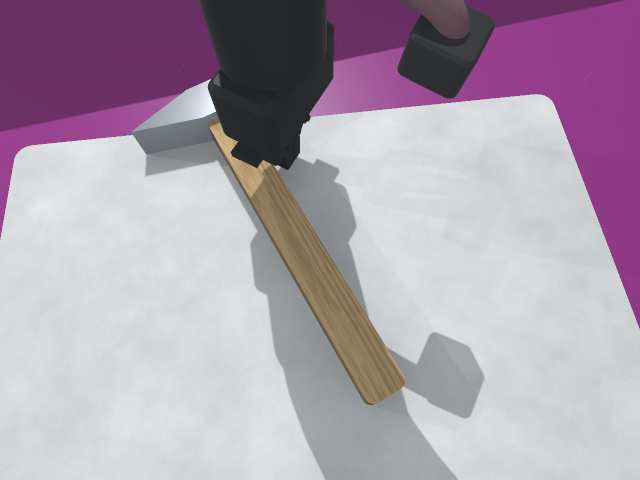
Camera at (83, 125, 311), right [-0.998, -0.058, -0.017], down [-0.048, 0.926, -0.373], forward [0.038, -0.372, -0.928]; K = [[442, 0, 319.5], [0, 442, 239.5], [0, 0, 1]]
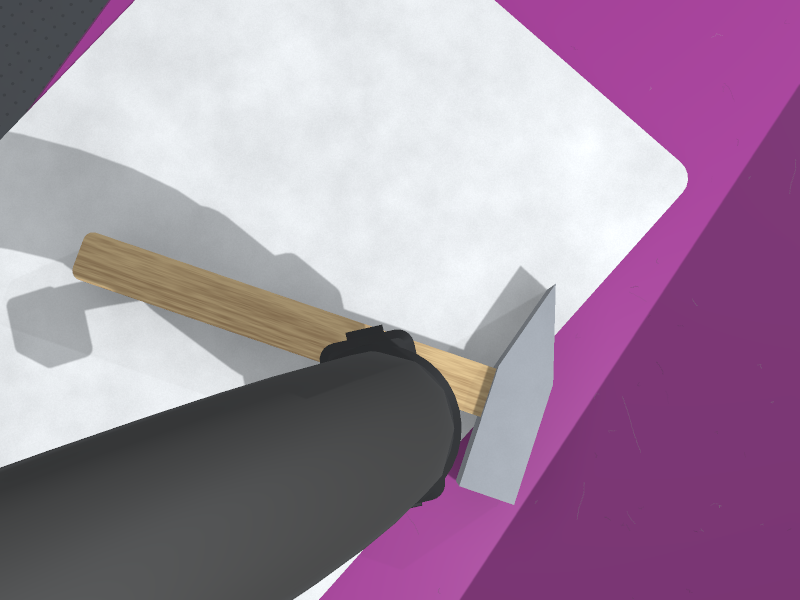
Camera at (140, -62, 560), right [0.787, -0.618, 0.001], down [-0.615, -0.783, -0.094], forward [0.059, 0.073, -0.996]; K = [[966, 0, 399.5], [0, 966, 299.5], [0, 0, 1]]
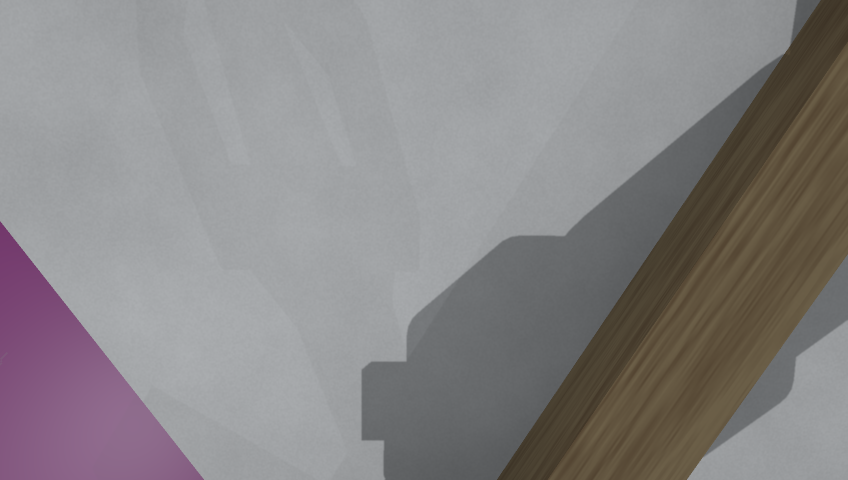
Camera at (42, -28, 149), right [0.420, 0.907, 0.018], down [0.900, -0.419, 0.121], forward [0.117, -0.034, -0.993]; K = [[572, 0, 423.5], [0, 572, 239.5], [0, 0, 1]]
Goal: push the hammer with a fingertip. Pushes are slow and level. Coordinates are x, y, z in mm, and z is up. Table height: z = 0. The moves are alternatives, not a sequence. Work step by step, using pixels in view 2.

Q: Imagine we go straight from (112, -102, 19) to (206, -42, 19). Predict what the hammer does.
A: Center of mass: (484, 398)
Path: (405, 480) to (468, 290)
Looking along the push, its line passes 28 mm left of the center of mass.
Pushing on the left turns it clockwise.
Answer: It slides, and turns clockwise by about 60° (seen from above).

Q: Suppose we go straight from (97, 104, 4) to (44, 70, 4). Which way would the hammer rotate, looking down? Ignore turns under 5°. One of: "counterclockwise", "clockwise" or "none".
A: Center of mass: (484, 398)
Path: (164, 212) to (127, 313)
Looking along the push, its line passes 209 mm right of the center of mass.
Pushing on the right turns it counterclockwise.
Answer: counterclockwise

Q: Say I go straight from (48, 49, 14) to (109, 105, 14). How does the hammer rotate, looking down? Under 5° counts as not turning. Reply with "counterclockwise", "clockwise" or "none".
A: Center of mass: (484, 398)
Path: (149, 337) to (177, 194)
Looking along the push, its line passes 192 mm left of the center of mass.
Pushing on the left turns it clockwise.
Answer: clockwise

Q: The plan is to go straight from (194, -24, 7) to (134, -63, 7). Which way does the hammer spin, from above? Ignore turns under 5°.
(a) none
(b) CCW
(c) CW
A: Center of mass: (484, 398)
Path: (431, 281) to (391, 398)
Looking along the push, its line passes 49 mm right of the center of mass.
Pushing on the right turns it counterclockwise.
Answer: b

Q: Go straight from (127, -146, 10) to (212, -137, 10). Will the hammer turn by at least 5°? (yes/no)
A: Center of mass: (484, 398)
Path: (474, 524) to (582, 417)
Looking along the push, its line passes 46 mm right of the center of mass.
Pushing on the right turns it counterclockwise.
Answer: yes
